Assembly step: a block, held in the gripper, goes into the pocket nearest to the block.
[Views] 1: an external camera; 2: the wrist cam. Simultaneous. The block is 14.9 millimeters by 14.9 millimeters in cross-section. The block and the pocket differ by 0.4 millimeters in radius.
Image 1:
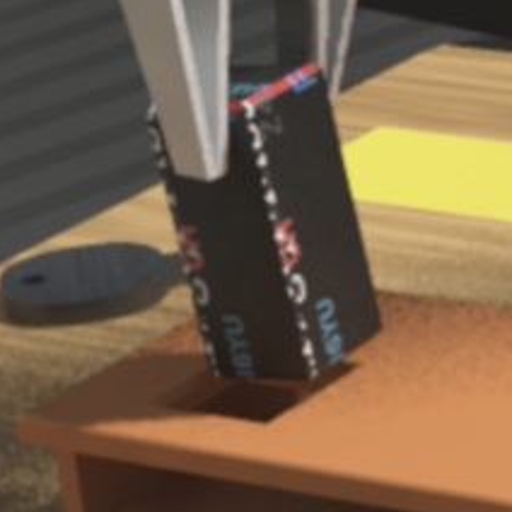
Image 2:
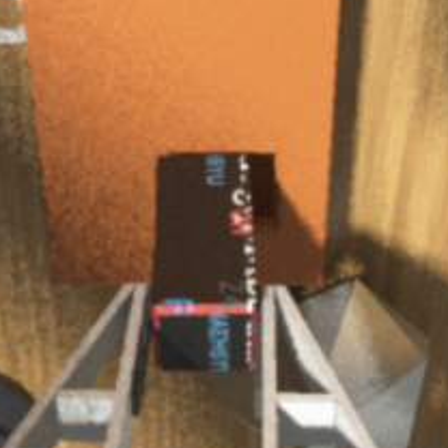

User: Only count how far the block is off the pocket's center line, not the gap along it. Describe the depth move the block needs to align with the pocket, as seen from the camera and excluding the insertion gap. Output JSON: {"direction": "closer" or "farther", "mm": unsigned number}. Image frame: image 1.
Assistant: {"direction": "closer", "mm": 1}
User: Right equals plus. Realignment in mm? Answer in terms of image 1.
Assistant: -6 mm
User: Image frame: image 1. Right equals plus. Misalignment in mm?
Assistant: 6 mm
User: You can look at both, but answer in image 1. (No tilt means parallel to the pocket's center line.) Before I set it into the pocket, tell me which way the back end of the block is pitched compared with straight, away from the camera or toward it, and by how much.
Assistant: Away from the camera by 3°
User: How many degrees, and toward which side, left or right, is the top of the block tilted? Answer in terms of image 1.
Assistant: 6 degrees, left
